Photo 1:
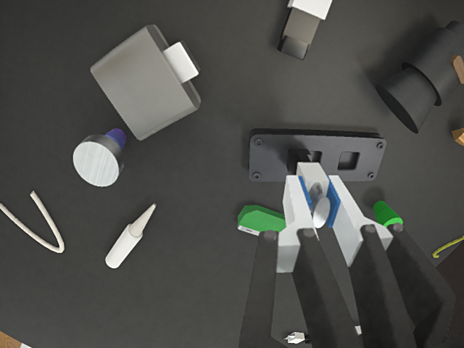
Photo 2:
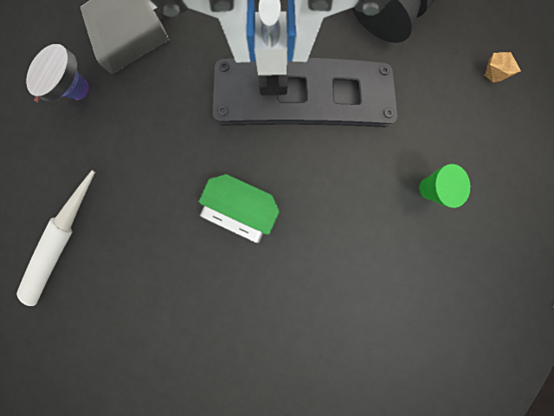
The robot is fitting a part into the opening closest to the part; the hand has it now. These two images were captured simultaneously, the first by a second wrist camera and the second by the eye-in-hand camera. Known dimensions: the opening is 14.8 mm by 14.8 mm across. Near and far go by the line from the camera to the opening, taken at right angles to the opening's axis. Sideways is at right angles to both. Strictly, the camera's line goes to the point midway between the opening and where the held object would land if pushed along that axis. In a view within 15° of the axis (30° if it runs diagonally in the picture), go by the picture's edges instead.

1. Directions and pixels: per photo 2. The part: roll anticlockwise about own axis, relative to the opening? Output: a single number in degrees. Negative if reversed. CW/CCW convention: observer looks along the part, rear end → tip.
0
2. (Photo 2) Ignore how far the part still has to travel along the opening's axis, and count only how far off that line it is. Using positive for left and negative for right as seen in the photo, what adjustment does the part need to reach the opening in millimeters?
-10.3 mm
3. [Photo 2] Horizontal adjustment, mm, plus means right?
10.3 mm
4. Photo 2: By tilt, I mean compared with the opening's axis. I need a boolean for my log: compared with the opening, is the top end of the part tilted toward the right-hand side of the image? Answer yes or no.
no
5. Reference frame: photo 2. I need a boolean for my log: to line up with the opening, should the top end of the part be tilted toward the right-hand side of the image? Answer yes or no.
yes
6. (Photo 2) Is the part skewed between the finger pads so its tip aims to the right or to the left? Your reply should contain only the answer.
Right
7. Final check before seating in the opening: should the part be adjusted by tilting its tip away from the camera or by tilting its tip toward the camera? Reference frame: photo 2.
It should be adjusted by tilting its tip 5° away from the camera.
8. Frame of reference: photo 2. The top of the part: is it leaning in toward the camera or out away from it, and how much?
Out away from the camera, 5 degrees
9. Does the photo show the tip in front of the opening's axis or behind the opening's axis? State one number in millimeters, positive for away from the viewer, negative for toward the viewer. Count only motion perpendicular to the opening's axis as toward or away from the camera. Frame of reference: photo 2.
1.7
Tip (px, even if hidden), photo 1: (297, 158)
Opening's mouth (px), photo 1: (310, 161)
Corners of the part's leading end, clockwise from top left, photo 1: (288, 148), (308, 149), (305, 167), (286, 167)
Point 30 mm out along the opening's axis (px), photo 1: (322, 186)
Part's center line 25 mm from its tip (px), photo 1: (305, 175)
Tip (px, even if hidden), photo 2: (273, 83)
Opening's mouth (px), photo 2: (292, 89)
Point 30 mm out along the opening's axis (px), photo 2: (296, 65)
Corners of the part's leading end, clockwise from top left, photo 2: (260, 73), (286, 72), (286, 95), (260, 95)
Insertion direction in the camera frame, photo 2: [-0.01, -0.01, 1.00]
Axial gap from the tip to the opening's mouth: 1.0 mm
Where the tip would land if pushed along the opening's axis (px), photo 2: (273, 84)
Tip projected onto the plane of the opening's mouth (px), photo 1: (296, 157)
